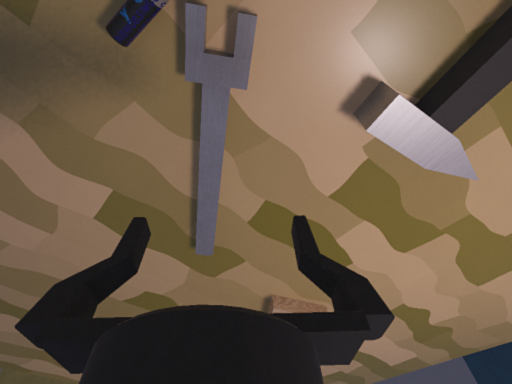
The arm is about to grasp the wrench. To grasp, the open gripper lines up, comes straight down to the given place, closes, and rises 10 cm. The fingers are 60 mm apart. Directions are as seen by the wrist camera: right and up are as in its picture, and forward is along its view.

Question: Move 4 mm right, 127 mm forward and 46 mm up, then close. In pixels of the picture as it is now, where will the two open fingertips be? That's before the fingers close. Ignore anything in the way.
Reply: (209, 155) and (277, 155)

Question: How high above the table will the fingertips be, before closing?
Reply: 5 mm

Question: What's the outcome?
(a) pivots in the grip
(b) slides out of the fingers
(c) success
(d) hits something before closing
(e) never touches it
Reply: d

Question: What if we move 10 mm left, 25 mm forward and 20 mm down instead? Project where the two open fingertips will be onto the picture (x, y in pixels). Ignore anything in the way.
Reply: (147, 260) and (265, 258)

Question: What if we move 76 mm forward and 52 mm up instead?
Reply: (191, 138) and (277, 138)
